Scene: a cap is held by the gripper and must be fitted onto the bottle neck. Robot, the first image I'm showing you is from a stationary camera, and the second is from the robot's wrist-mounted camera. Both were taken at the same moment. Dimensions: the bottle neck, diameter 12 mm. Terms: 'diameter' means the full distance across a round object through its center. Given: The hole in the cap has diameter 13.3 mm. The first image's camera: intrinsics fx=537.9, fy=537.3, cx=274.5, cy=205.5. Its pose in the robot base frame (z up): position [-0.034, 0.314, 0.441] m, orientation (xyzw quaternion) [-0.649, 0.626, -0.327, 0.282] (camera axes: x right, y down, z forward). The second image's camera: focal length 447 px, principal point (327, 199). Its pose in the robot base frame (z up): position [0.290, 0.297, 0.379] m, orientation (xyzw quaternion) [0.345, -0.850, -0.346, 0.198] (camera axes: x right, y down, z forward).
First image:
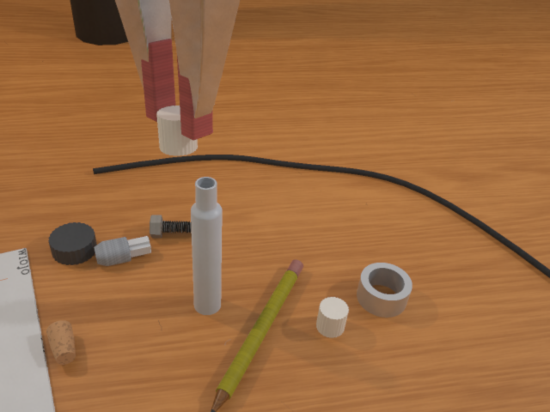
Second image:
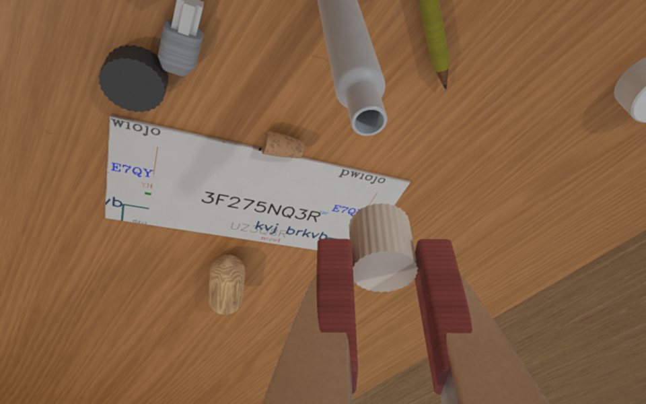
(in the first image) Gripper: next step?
Swing the cap's tail end 7 deg toward the camera, pivoting on its leading end. Shift the cap 14 mm right and 10 mm away from the camera. Then slide it straight on.
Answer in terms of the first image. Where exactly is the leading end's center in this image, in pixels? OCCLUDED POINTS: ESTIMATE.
(178, 147)
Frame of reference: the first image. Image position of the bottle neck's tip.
(206, 182)
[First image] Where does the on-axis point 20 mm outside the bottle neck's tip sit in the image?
(205, 152)
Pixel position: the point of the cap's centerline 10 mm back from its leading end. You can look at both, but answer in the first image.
(177, 129)
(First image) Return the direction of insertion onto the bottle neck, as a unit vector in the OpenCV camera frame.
[-0.07, 0.78, 0.63]
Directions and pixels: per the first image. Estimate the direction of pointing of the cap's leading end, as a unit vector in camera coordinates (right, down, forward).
[-0.04, 0.84, 0.53]
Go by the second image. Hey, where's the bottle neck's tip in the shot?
(369, 121)
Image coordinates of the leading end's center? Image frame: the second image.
(378, 224)
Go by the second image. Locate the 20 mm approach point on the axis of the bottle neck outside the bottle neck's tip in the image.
(380, 162)
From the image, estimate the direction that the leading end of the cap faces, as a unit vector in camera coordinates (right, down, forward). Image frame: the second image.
[0.00, -0.68, 0.73]
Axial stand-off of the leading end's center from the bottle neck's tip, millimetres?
30 mm
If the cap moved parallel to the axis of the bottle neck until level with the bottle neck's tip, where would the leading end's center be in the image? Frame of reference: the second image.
(364, 160)
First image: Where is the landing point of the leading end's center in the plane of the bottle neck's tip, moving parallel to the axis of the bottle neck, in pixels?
(180, 194)
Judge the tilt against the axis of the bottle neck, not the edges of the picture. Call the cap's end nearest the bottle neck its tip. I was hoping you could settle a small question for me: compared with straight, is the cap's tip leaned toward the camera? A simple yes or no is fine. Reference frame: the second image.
No
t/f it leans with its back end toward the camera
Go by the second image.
true
